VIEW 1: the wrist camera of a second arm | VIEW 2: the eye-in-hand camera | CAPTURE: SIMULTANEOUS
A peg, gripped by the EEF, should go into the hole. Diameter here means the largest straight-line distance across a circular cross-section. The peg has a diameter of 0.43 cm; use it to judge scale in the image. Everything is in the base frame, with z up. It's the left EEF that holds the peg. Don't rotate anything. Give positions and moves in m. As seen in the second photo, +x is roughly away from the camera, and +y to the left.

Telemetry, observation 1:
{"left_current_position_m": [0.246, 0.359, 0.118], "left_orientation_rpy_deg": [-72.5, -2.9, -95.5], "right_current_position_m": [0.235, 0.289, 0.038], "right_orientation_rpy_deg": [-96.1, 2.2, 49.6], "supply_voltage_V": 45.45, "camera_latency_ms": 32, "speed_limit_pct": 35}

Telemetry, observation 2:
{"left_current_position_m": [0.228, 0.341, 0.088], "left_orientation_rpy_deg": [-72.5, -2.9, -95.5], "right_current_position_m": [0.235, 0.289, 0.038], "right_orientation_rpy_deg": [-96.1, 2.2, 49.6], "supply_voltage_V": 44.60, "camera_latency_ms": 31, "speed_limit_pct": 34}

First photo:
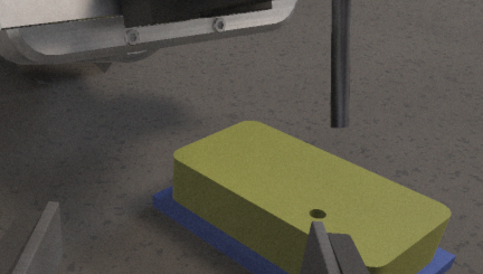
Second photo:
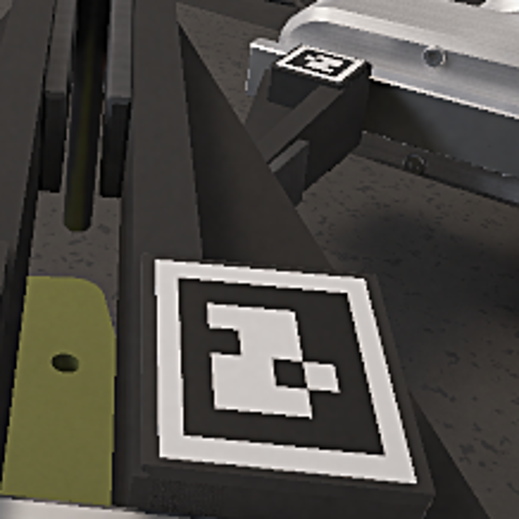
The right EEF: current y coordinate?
0.289 m

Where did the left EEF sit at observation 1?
[0.246, 0.359, 0.118]
